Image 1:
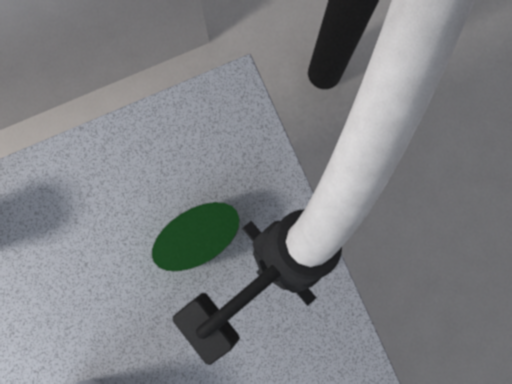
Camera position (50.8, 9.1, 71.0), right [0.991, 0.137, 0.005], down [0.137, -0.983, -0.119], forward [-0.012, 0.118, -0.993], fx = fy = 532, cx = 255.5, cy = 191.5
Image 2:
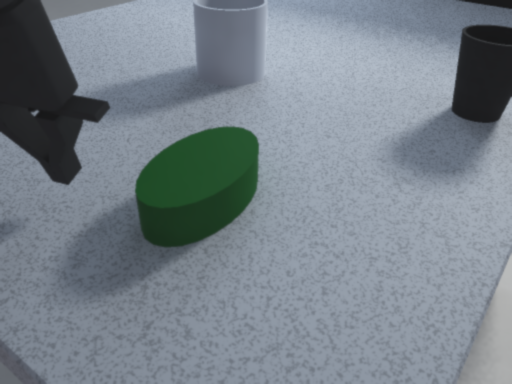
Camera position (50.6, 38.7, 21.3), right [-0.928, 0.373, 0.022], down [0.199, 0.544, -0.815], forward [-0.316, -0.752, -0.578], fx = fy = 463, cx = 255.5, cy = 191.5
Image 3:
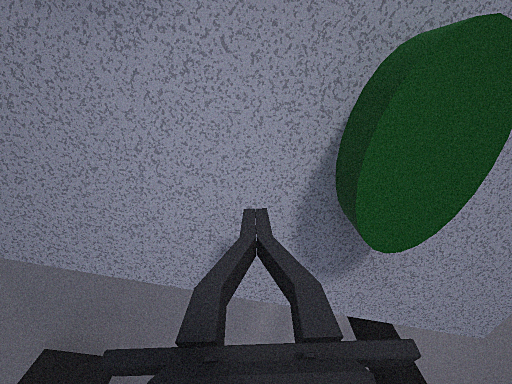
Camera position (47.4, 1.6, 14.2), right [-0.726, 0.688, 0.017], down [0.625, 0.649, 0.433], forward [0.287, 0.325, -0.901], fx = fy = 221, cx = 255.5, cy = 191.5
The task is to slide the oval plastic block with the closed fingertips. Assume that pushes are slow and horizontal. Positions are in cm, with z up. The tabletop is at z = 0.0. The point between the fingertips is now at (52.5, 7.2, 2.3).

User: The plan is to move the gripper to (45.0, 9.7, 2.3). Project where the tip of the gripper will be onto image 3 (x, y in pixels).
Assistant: (380, 168)

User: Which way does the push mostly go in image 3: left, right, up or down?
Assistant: right

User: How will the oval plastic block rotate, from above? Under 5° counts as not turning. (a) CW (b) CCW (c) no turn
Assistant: c
